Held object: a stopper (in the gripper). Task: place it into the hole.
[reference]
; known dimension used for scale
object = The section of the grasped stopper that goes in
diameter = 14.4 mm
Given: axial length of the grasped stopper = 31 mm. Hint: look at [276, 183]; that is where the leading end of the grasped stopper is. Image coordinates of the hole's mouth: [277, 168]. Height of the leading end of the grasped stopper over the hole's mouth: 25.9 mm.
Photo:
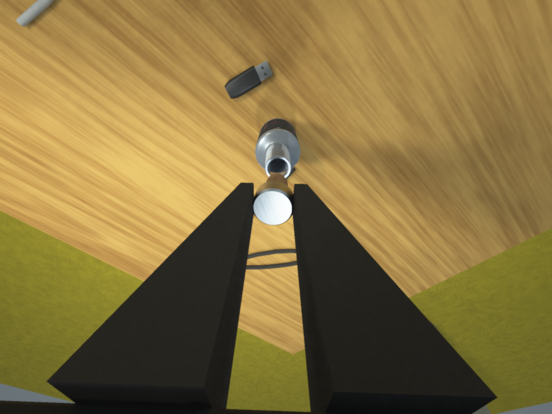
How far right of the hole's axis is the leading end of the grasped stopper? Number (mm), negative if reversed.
-0.7
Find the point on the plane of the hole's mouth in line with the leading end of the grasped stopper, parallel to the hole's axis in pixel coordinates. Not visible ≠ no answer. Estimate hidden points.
[276, 167]
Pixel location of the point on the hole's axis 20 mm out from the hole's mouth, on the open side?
[278, 180]
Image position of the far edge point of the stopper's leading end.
[277, 193]
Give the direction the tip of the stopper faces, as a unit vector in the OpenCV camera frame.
[0.09, -0.47, 0.88]
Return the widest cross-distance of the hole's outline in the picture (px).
21
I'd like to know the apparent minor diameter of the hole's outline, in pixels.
20
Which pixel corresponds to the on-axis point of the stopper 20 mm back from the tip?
[274, 198]
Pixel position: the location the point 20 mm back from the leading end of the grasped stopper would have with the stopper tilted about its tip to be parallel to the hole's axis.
[277, 200]
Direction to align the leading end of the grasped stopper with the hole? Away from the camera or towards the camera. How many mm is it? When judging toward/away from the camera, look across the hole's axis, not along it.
0.6 mm away
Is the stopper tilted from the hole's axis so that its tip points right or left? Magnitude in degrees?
4° right
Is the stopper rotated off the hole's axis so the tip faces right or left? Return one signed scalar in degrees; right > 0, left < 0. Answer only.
4
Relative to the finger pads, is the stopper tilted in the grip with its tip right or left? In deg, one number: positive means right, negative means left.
4
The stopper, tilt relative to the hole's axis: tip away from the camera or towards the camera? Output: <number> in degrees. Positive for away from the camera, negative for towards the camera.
4
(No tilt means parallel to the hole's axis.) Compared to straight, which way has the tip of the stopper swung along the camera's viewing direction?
Away from the camera
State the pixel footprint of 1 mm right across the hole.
1.4
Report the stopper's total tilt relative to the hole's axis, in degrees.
5
